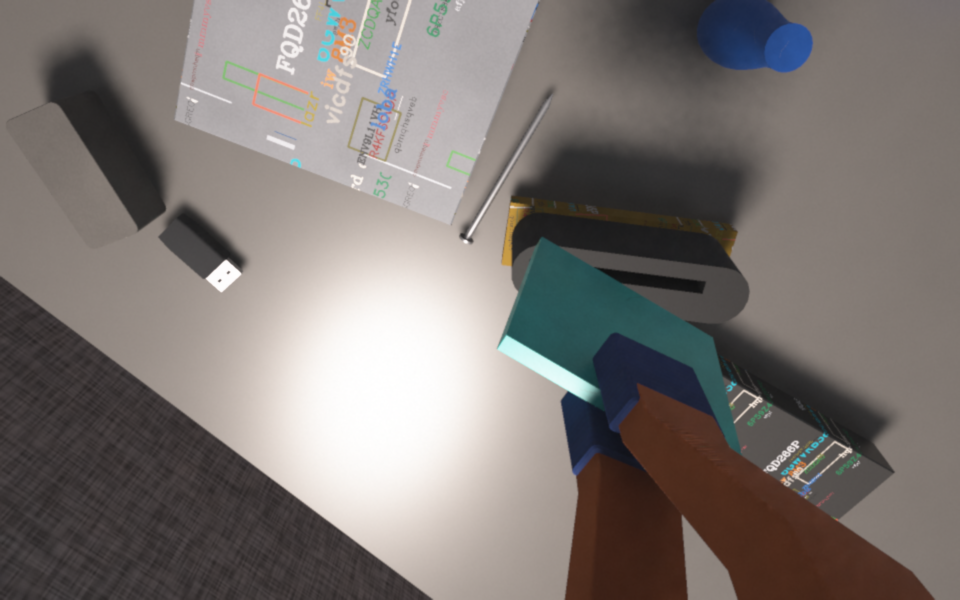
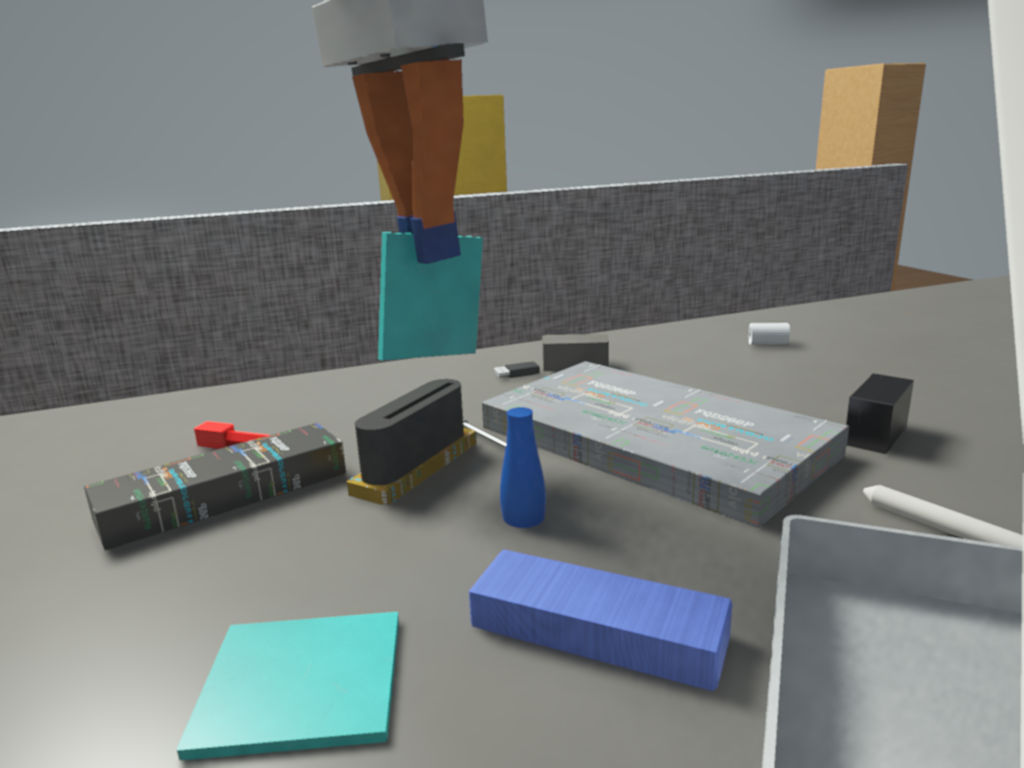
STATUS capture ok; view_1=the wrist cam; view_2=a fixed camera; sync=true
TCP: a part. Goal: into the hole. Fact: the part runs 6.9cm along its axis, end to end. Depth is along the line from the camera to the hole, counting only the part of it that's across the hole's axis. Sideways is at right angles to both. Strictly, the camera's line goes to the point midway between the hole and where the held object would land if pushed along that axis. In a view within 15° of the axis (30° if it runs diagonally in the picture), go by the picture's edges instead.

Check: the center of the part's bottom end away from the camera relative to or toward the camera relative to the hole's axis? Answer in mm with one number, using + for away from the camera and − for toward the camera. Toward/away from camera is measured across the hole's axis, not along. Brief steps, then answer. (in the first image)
The first image: leading end at (623, 292), hole at (616, 276)
The second image: leading end at (429, 356), hole at (420, 399)
Let g be the gap along the axis, d the offset away from the first image's camera, and s the offset to the right in the first image
s ≈ 0.6 mm
In the first image it looks 5.7 mm out along the axis: 0.45 g + 0.89 d = 5.7
In the second image it looks 24.6 mm out along the axis: 0.94 g + 0.06 d - 0.35 s = 24.6
Solving: g = 26.9 mm, d = -7.2 mm
So: -7.2
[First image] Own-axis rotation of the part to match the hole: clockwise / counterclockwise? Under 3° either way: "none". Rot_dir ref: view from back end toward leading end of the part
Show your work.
Across its leading end, its midline runs from (538, 242) to (708, 342)
Matched to the hole, that would run from (526, 273) to (725, 312)
So it's rolled about 21° clockwise
So: Counterclockwise
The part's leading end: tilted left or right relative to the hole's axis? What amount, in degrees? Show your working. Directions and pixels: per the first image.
Leading end at (623, 292)
20 mm back along its center line: (623, 319)
If it were straight, that would be at (633, 323)
The difference has a component of 8.7 px left
At about 3.45 px/mm, that's 8.7 / 3.45 = 2.5 mm
Its back end leans asin(2.5 / 20) = 7° that way, so its leading end points right
So: 7° right
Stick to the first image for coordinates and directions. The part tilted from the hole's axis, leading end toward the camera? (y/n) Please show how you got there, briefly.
If it were straight, the part would be seen about 28° from end-on
It's seen about 23° from end-on
Its back end leans 28 - 23 = 5° toward the camera, so its leading end points away from the camera
So: No
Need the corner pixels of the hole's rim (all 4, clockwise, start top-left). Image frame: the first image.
(529, 258), (706, 281), (702, 293), (527, 271)
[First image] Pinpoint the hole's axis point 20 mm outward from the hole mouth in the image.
(624, 301)
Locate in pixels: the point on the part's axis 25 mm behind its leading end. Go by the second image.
(431, 313)
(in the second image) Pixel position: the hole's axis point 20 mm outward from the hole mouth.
(417, 367)
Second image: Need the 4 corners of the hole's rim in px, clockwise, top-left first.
(382, 417), (447, 382), (454, 383), (389, 419)
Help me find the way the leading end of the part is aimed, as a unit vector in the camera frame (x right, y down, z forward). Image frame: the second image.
[-0.07, 0.97, 0.22]
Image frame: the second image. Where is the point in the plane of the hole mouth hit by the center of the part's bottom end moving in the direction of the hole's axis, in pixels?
(432, 399)
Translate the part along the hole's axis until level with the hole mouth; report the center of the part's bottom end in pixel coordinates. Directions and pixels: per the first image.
(612, 258)
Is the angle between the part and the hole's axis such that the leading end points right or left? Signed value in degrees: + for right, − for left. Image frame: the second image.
-7
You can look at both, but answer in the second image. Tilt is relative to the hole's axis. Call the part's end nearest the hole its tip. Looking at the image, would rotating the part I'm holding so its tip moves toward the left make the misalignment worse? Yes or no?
Yes
